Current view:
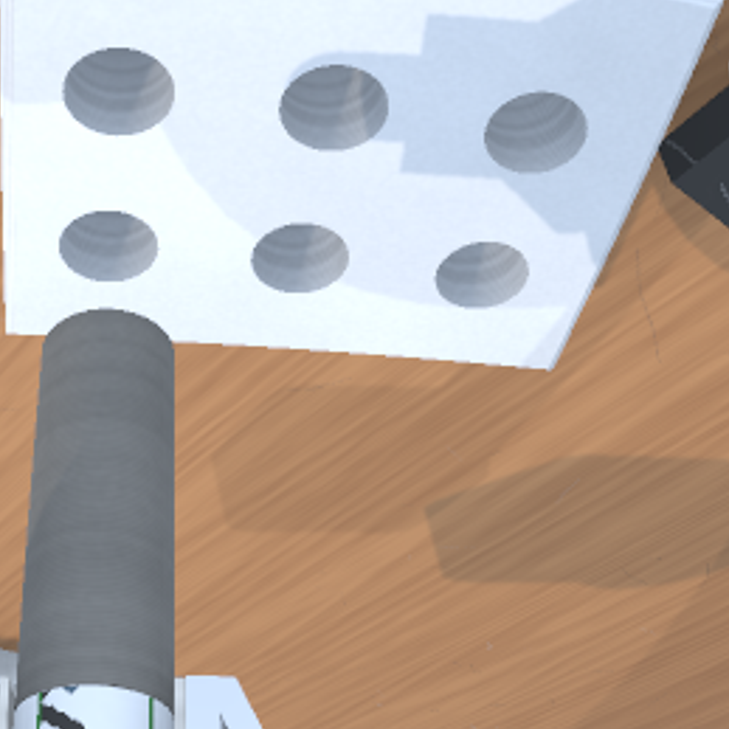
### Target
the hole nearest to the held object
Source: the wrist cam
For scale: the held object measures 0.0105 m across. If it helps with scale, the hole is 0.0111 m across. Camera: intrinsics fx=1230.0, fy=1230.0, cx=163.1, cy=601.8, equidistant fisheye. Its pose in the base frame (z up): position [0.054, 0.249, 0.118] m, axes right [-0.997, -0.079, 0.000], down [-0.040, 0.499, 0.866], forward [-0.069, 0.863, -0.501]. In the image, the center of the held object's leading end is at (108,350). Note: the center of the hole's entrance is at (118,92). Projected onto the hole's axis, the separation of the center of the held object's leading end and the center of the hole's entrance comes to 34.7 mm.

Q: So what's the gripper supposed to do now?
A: It's lined up and straight, so slide it straight in.
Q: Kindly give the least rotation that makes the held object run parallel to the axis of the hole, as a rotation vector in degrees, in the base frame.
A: [0, 0, 0]
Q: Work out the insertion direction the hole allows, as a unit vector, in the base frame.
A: [0.00, 0.00, -1.00]
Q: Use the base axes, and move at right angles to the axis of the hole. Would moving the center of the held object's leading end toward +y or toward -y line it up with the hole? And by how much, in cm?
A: +y, 0.01 cm
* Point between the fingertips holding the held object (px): (93,694)
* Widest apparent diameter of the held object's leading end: 126 px
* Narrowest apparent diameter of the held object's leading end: 83 px
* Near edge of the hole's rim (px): (120,47)
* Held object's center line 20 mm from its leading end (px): (99,564)
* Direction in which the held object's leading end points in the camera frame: [0.01, -0.87, 0.50]
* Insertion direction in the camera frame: [0.00, -0.87, 0.50]
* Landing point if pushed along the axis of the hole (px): (118,91)
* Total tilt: 0 degrees
